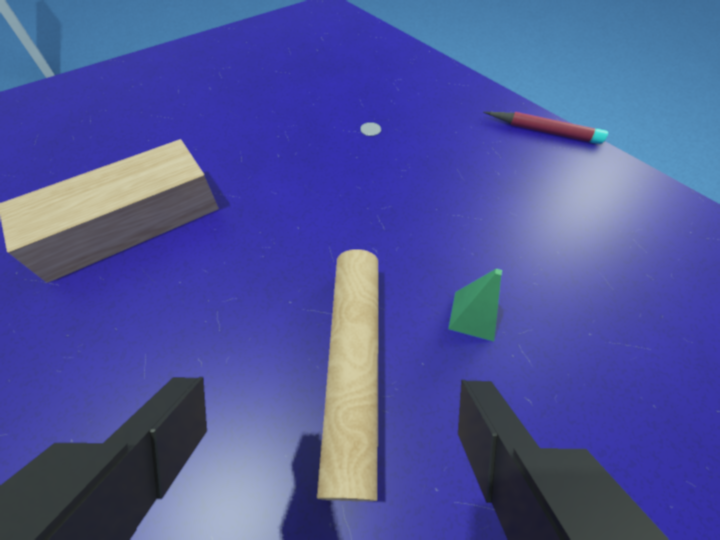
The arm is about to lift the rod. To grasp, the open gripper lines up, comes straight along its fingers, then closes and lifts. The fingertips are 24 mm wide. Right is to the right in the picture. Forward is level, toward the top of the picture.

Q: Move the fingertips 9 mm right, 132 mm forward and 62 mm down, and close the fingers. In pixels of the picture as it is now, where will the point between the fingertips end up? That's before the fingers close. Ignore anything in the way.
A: (356, 241)

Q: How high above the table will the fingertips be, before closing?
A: 47 mm

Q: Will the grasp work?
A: No

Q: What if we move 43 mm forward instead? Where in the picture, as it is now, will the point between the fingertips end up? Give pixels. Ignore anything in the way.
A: (336, 308)

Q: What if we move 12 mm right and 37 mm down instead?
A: (362, 425)

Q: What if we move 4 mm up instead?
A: (331, 402)

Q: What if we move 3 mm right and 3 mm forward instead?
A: (340, 398)

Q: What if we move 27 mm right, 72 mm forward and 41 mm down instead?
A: (387, 298)

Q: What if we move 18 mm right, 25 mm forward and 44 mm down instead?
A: (372, 379)

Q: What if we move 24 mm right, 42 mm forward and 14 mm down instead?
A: (387, 324)

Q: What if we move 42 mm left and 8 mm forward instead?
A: (228, 385)
